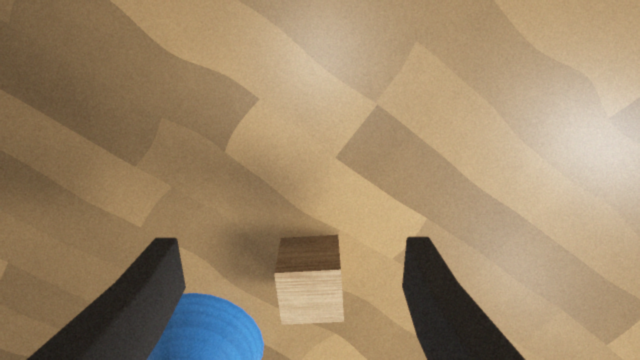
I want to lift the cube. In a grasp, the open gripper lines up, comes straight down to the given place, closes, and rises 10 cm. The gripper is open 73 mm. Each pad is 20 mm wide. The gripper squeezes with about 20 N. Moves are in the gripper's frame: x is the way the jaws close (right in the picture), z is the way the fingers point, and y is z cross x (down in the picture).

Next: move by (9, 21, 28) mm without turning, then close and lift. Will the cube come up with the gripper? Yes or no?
Yes
